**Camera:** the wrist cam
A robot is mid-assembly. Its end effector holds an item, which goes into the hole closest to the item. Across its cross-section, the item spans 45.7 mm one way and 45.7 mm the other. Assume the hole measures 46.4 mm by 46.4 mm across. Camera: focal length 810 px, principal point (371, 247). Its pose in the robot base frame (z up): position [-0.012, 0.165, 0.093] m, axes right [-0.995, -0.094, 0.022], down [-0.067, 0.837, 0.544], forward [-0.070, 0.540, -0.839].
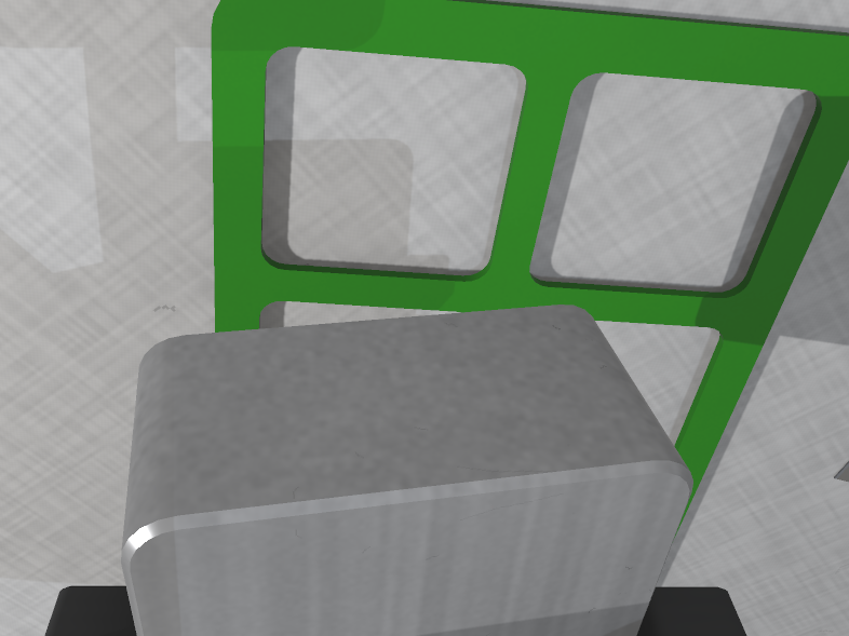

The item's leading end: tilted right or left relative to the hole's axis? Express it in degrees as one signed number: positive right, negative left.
-8

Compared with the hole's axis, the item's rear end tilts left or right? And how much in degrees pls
Right, 8 deg

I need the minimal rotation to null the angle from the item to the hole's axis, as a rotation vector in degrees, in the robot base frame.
[0, 9, 0]

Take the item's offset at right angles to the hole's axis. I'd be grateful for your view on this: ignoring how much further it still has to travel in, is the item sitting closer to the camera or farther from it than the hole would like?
closer

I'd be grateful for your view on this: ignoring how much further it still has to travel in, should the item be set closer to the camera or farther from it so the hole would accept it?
farther

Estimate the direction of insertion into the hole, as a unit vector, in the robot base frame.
[0.00, 0.00, -1.00]

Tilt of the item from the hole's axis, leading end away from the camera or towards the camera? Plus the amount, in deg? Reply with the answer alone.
Towards, 1 deg

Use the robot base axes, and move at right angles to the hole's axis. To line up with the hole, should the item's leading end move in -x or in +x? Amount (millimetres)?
-x, 4.7 mm

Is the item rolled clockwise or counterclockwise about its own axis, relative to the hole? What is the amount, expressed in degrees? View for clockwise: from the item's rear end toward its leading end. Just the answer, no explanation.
Counterclockwise, 3 deg

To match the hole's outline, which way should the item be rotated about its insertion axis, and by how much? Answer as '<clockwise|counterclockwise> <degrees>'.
clockwise 3

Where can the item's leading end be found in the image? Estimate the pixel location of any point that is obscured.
(369, 475)

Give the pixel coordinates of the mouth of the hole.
(387, 174)

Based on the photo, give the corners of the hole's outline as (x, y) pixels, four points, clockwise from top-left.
(265, 44), (533, 66), (487, 283), (260, 268)

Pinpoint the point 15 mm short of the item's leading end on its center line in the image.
(396, 596)

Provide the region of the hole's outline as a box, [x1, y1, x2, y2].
[260, 44, 533, 283]

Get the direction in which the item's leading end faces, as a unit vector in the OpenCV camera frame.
[-0.17, -0.55, 0.82]

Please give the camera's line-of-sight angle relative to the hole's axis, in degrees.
28 deg

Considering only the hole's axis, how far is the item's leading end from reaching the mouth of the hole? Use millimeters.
72.7 mm

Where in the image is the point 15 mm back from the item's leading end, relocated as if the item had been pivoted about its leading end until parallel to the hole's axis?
(373, 596)

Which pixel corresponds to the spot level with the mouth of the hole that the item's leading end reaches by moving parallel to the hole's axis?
(362, 172)

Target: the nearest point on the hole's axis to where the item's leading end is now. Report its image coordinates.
(411, 478)

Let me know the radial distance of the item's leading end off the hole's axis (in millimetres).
4.7 mm
